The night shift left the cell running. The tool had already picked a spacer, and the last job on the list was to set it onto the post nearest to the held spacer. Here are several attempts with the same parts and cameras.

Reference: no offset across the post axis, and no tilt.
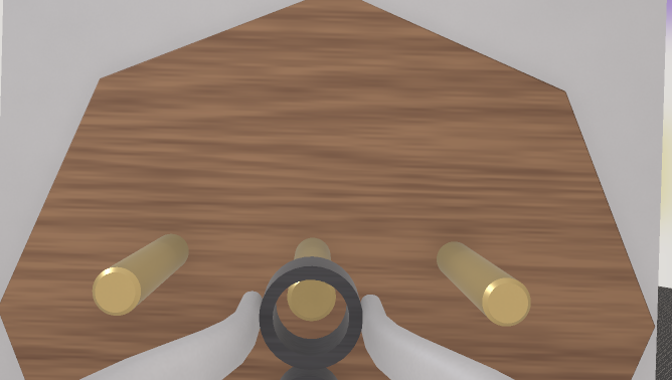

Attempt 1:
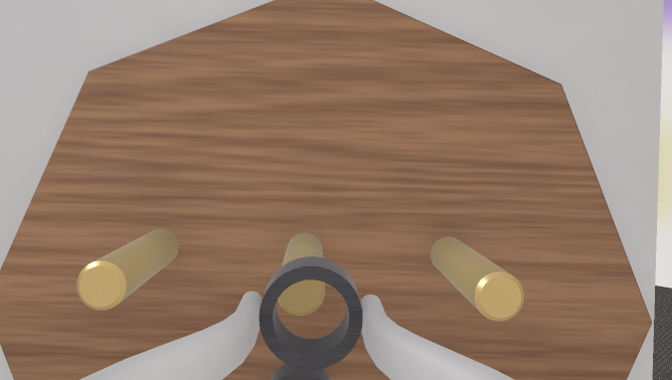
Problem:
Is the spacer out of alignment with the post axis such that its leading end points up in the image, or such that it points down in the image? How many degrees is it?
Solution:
0°
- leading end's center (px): (311,303)
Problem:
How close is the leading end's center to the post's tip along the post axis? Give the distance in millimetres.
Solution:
Unclear from nearly end-on: about 1 to 18 mm. A look from the side would help.

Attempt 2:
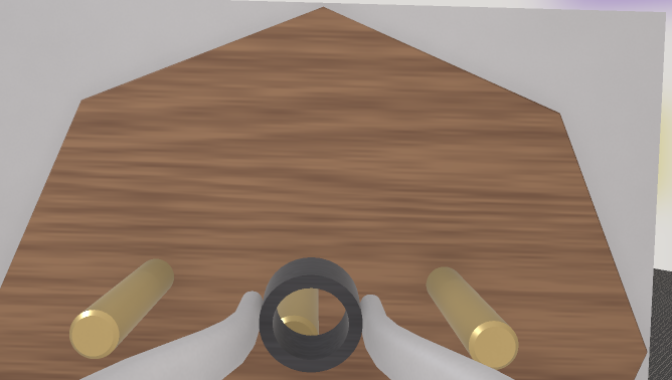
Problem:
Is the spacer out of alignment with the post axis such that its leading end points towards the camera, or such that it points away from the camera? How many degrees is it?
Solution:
7° towards
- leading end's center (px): (311,302)
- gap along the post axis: 2.1 mm
